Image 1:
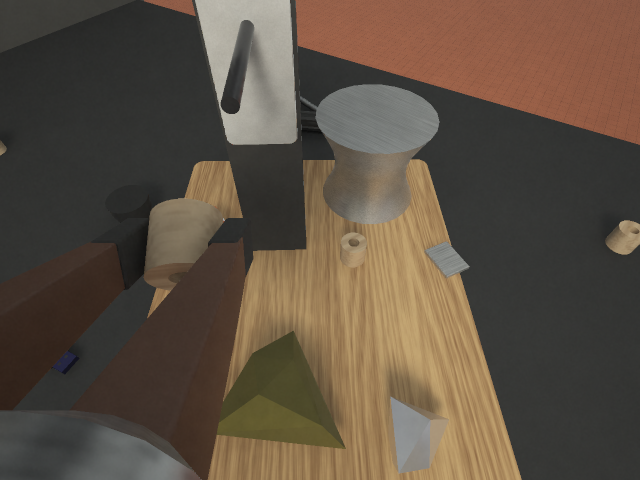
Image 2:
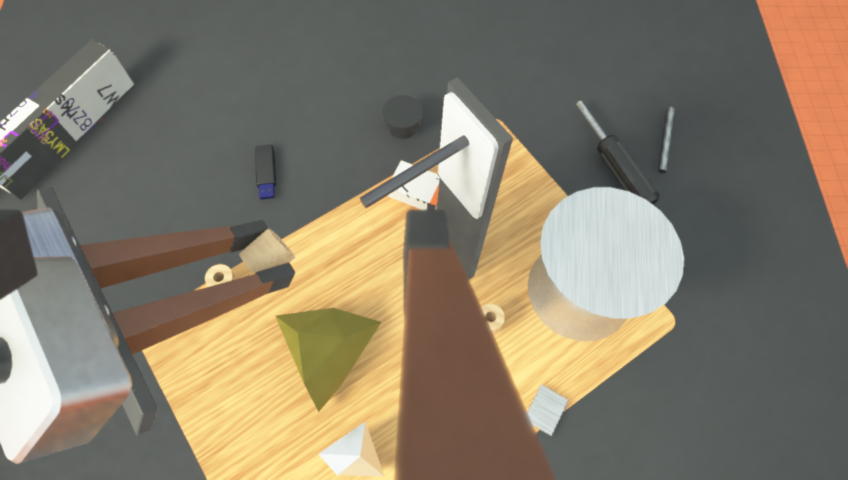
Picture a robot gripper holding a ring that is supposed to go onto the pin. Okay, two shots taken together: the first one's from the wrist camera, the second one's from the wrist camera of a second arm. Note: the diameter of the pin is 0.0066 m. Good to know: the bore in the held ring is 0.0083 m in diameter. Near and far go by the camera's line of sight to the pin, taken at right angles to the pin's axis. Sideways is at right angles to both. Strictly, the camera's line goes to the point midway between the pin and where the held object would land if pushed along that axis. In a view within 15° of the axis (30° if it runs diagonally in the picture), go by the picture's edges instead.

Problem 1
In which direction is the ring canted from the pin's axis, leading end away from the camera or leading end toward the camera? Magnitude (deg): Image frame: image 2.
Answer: toward, 9 degrees
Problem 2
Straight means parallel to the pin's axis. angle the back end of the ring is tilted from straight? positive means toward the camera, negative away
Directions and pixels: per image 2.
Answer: -9°
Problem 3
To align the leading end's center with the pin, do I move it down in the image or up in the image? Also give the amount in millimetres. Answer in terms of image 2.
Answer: down, 3.9 mm
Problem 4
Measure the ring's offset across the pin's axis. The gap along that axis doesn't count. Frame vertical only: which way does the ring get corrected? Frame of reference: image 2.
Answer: Toward the bottom
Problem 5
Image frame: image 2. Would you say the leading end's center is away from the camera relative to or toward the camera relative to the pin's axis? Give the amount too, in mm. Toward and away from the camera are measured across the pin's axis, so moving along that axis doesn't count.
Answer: away, 12.4 mm
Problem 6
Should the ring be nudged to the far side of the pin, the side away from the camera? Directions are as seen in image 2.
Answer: No
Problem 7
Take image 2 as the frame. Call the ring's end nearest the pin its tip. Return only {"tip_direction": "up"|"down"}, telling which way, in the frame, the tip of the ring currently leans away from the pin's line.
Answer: {"tip_direction": "up"}
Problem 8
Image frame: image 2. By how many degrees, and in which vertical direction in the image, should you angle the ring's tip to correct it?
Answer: 10° down
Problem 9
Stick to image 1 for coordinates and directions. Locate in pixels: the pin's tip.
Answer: [230, 105]
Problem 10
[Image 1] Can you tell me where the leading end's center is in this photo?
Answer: [187, 217]
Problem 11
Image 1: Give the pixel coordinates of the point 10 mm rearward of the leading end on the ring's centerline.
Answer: [186, 247]
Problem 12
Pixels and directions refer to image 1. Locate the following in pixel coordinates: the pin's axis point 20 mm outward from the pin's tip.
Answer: [222, 140]
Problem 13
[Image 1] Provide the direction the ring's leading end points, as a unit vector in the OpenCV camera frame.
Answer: [-0.12, -0.88, 0.45]
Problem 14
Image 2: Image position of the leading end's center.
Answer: [282, 242]
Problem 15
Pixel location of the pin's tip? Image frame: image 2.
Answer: [363, 202]
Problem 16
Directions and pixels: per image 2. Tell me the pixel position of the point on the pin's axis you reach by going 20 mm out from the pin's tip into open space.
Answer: [329, 223]
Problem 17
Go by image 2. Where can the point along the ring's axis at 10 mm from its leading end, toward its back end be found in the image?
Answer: [267, 256]
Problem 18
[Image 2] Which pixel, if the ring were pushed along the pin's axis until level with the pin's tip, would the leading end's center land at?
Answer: [354, 198]
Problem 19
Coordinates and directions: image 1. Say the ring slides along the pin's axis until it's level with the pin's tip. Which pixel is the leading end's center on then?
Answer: [210, 129]
